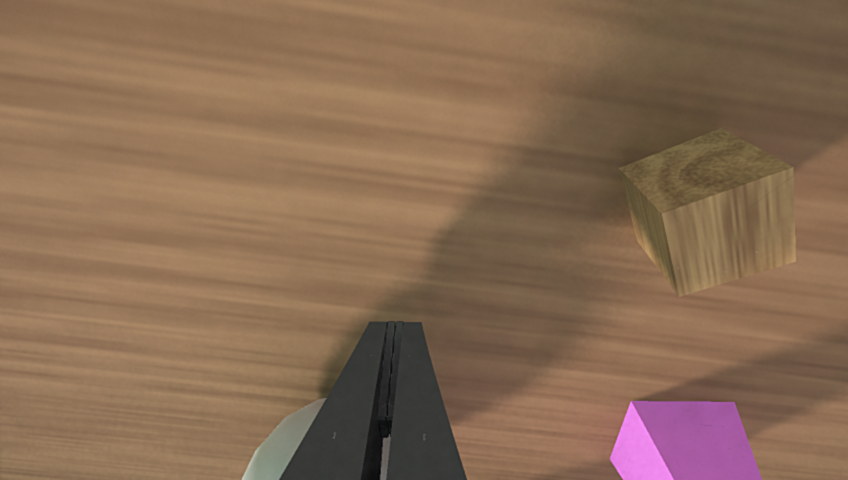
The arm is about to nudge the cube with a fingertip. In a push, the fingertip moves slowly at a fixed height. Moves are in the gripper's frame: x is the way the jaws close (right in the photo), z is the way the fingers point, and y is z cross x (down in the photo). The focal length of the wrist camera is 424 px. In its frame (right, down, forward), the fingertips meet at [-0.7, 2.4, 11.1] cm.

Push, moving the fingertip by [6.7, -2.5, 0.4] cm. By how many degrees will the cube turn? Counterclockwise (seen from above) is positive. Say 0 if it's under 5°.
43
